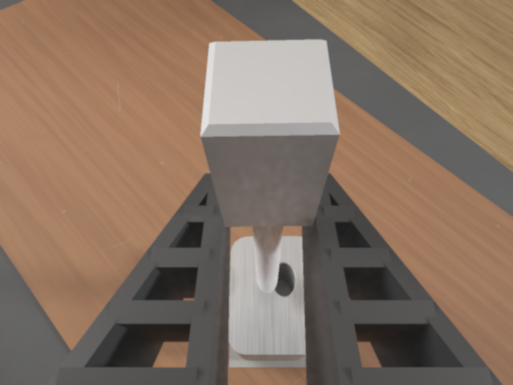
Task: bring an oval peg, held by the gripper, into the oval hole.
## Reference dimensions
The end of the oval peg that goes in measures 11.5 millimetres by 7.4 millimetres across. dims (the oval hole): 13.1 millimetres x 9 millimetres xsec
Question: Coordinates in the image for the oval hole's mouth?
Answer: [283, 279]
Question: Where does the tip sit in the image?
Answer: [267, 277]
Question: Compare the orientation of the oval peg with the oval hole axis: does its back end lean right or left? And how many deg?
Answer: 0 degrees
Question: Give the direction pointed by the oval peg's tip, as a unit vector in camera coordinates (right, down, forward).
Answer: [0.03, 0.48, 0.88]
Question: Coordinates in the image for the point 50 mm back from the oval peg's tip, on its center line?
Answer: [267, 221]
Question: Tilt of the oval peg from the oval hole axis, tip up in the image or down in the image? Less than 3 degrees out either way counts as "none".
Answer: none
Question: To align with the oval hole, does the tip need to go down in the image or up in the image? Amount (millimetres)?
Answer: Up, 1.7 mm
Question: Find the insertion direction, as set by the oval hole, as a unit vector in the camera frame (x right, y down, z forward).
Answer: [0.02, 0.48, 0.88]
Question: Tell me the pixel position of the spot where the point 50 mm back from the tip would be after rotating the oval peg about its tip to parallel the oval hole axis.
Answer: [267, 219]
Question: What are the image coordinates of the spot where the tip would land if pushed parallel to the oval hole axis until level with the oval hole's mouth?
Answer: [267, 283]
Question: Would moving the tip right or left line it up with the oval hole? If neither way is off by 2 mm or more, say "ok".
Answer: Right
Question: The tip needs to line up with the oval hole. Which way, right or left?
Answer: Right
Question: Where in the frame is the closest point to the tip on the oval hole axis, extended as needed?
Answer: [284, 272]
